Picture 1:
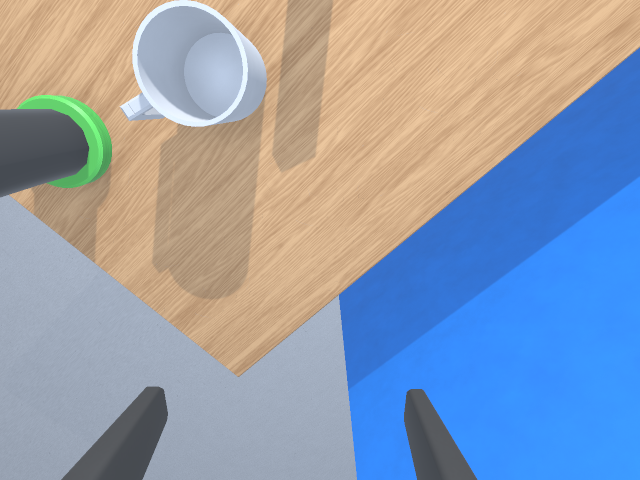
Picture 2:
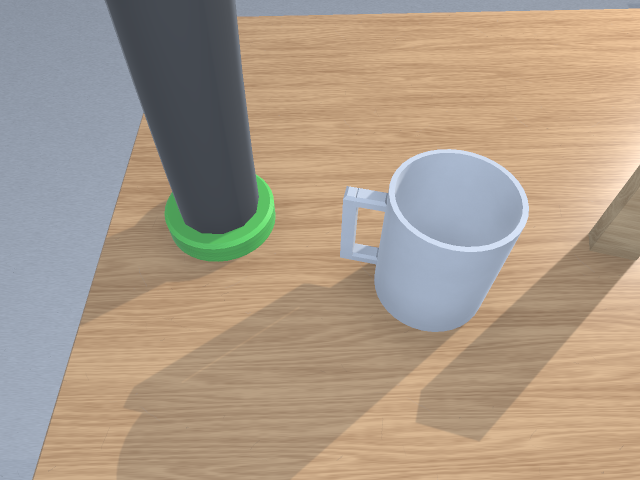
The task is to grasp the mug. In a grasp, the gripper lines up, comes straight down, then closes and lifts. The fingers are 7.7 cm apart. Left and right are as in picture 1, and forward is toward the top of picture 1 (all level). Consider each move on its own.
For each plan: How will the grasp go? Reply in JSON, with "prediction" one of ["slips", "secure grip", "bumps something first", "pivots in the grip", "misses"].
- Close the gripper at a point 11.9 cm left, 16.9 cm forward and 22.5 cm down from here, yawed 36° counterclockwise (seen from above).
{"prediction": "misses"}
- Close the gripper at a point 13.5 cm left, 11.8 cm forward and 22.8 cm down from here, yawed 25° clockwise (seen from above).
{"prediction": "secure grip"}
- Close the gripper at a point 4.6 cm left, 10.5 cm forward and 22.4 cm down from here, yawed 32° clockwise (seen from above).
{"prediction": "secure grip"}
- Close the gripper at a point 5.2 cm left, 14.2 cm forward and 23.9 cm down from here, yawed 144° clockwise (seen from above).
{"prediction": "secure grip"}
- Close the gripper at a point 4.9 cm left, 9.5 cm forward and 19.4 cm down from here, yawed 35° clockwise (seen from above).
{"prediction": "misses"}
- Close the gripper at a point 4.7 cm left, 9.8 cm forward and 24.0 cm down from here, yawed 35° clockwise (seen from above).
{"prediction": "secure grip"}
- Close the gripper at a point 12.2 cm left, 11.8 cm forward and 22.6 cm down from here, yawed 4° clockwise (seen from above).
{"prediction": "secure grip"}
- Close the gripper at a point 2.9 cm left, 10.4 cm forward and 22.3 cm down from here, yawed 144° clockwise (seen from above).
{"prediction": "bumps something first"}
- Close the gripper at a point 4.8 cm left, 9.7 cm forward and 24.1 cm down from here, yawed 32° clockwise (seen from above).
{"prediction": "secure grip"}
